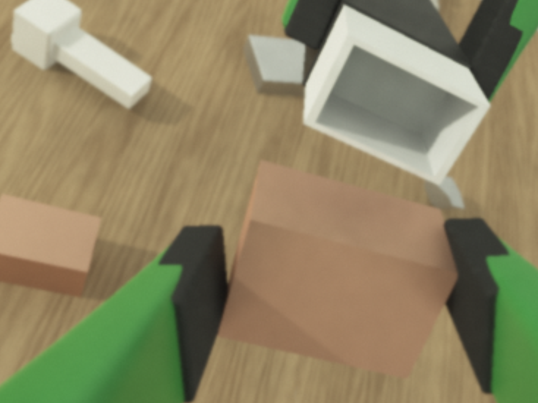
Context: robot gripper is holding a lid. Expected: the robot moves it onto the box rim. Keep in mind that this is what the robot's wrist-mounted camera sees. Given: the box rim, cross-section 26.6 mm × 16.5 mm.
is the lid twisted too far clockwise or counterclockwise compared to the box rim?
counterclockwise
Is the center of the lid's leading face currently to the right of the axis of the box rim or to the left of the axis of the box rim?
left
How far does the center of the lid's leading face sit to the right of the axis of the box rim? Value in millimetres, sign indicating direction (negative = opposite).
-13.4
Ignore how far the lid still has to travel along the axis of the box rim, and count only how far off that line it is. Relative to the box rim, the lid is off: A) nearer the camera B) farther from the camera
B
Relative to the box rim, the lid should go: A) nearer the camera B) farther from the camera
A
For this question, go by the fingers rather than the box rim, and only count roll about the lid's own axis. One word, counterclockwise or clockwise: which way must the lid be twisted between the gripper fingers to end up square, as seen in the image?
counterclockwise
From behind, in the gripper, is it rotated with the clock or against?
with
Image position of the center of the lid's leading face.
x=333, y=237
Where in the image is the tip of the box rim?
x=396, y=114
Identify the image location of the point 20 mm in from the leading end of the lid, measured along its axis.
x=335, y=303
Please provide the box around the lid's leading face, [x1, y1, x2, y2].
[231, 159, 439, 305]
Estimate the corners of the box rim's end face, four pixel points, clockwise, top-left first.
x=347, y=34, x=490, y=105, x=439, y=185, x=303, y=123
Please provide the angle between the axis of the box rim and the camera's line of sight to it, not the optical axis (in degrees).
22 degrees
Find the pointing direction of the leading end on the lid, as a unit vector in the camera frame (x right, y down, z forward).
[-0.03, -0.54, 0.84]
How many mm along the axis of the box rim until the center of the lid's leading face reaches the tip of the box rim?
1.9 mm
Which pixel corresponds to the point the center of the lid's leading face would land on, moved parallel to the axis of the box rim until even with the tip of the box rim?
x=333, y=232
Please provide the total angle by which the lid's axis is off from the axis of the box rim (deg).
0 degrees
